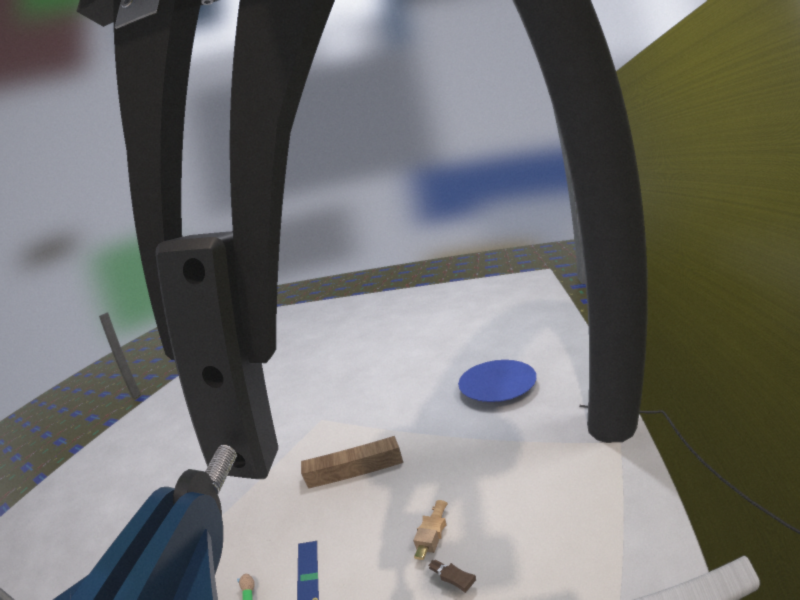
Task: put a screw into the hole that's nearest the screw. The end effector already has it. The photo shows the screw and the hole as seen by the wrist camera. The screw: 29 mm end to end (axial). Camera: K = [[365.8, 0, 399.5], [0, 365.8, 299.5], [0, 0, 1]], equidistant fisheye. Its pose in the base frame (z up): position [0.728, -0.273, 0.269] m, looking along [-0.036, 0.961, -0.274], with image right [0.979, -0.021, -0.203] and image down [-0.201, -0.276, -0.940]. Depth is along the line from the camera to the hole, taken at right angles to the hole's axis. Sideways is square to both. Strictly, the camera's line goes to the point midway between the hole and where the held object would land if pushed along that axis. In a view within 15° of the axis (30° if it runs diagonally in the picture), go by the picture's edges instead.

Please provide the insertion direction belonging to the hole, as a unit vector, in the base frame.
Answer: [0.00, 1.00, 0.00]

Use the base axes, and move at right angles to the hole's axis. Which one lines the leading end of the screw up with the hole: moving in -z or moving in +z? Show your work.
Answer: Move right ≈ 3.1 mm, along [0.69, 0.00, -0.72]
Move away from the camera ≈ 4.4 mm, along [-0.72, 0.00, -0.69]
z: 3.1 × -0.72 + 4.4 × -0.69 = -5.3 mm
Answer: -z

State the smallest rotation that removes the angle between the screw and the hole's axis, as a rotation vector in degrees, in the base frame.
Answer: [-3, 0, 0]

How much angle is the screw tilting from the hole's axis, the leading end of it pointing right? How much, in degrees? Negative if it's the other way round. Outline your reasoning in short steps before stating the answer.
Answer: Leading end at (227, 452)
10 mm back along its center line: (215, 476)
If it were straight, that would be at (214, 474)
The difference has a component of 1.1 px right
At about 3.82 px/mm, that's 1.1 / 3.82 = 0.3 mm
Its tail end leans asin(0.3 / 10) = 2° that way, so its leading end points left
Answer: -2

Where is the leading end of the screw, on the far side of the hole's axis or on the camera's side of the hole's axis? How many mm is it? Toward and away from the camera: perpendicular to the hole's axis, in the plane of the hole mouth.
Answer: Camera's side, 4.4 mm

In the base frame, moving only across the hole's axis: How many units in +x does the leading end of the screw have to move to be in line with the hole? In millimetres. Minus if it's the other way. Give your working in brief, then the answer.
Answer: Move right ≈ 3.1 mm, along [0.69, 0.00, -0.72]
Move away from the camera ≈ 4.4 mm, along [-0.72, 0.00, -0.69]
x: 3.1 × 0.69 + 4.4 × -0.72 = -1.0 mm
Answer: -1.0
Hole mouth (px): (235, 459)
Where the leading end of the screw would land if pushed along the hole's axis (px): (231, 445)
